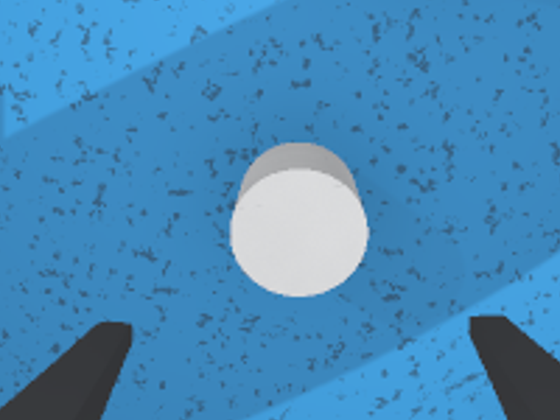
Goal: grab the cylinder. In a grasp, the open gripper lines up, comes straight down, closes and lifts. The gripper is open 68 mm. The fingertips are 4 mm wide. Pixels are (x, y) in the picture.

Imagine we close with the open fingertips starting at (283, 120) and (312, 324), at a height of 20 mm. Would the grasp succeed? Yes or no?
Yes
